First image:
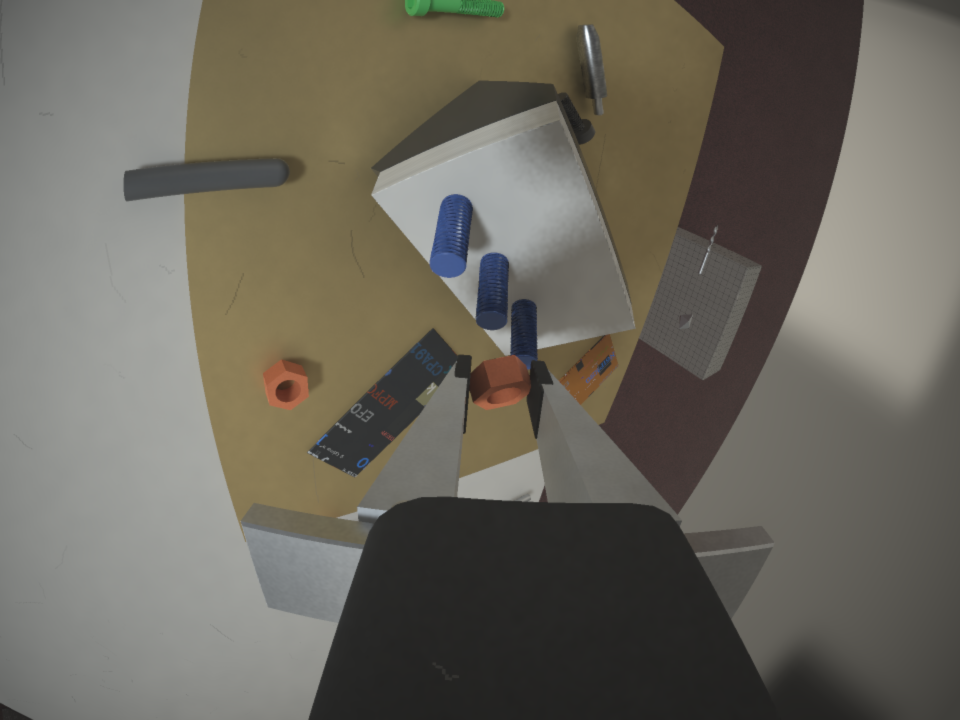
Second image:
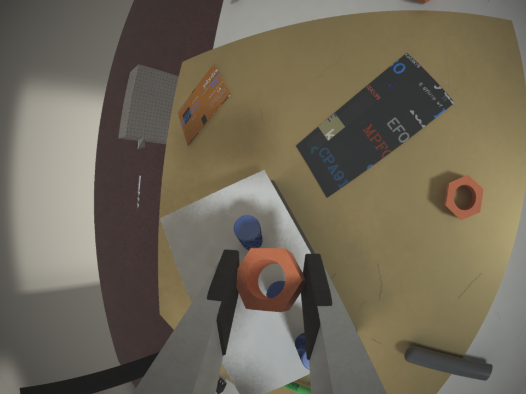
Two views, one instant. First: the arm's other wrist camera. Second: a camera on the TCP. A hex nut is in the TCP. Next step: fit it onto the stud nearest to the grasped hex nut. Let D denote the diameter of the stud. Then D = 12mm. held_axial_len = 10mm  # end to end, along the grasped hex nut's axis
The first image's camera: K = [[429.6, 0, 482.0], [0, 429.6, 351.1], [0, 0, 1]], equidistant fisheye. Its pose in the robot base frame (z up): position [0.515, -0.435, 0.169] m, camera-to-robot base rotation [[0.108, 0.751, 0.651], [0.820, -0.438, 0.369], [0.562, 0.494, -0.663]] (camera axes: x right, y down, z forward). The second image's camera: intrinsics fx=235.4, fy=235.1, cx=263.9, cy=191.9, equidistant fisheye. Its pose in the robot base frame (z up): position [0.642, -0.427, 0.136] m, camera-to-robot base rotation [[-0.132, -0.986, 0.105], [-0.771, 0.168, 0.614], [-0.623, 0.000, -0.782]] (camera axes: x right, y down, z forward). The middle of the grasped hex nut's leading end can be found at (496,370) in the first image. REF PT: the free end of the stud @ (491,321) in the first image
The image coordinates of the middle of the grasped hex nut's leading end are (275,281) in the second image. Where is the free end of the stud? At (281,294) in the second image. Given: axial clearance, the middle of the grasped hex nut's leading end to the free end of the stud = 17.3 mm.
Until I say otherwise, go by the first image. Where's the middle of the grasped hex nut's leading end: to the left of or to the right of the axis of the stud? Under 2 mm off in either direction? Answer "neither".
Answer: right
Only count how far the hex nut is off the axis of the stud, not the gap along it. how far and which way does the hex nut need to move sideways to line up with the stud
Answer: 2.7 mm left
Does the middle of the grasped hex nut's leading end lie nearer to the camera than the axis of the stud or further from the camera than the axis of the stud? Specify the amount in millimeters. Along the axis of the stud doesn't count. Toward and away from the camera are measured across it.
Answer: 5.5 mm further
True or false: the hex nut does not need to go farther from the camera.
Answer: True
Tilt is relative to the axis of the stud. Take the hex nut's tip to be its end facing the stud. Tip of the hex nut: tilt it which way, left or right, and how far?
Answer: 18° to the right
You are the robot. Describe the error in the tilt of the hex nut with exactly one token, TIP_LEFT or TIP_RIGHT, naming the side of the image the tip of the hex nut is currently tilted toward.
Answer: TIP_LEFT
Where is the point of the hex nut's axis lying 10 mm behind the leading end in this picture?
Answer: (503,395)
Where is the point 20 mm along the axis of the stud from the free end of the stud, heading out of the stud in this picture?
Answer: (488,369)
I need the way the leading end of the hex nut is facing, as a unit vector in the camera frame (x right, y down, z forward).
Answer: [-0.25, -0.84, 0.48]
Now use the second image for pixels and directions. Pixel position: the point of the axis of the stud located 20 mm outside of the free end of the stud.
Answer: (283,297)
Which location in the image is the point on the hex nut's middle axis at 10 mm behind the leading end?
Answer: (265,279)
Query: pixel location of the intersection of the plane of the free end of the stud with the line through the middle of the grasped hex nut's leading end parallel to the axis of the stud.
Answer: (274,281)
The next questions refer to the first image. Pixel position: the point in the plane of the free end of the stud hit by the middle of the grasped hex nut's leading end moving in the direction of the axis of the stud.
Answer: (498,330)
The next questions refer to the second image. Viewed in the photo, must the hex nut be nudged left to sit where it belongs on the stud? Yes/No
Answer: No
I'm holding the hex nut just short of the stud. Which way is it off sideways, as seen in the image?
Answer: Left.
